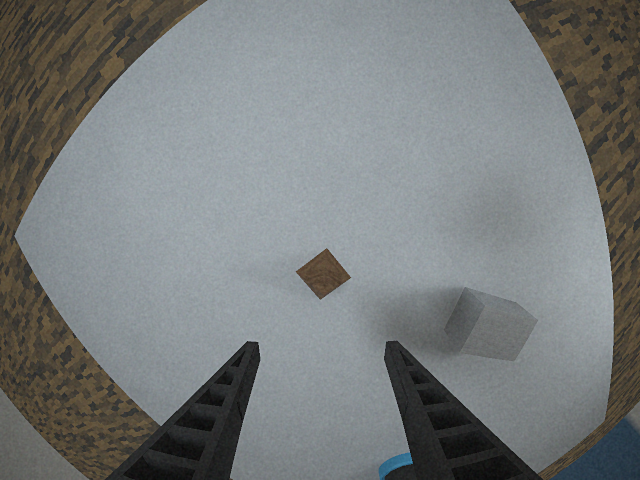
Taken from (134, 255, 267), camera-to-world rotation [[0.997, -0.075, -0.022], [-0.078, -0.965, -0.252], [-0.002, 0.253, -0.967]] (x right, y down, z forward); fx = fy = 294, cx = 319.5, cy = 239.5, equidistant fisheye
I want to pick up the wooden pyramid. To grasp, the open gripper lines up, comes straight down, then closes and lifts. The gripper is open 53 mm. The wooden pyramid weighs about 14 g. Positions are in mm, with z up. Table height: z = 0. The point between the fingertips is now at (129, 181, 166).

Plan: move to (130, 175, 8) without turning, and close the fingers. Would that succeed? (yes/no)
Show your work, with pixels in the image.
Open fingertips: (294, 253) and (351, 253)
Their height above the table: 8 mm
Way in: clear.
The fingers overlap it by 5 mm from their tips.
They meet a corner or a slope.
That's too steep for friction to hold.
Answer: no

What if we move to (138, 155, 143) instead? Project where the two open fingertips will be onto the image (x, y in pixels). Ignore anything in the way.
(291, 363) and (391, 361)

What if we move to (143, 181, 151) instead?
(294, 330) and (406, 327)
